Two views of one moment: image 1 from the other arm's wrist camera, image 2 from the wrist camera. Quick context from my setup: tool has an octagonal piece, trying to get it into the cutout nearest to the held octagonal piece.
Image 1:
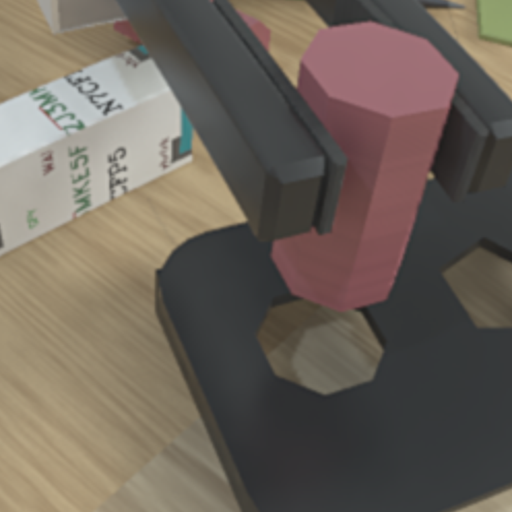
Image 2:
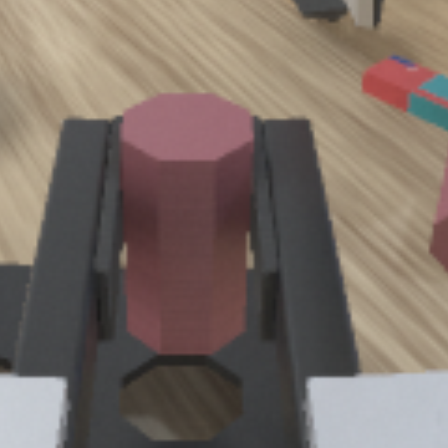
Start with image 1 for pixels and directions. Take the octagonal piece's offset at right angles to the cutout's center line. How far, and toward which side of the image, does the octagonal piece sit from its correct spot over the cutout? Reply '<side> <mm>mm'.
left 0.9mm
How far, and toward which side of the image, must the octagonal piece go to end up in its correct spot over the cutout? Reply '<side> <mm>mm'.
right 0.9mm
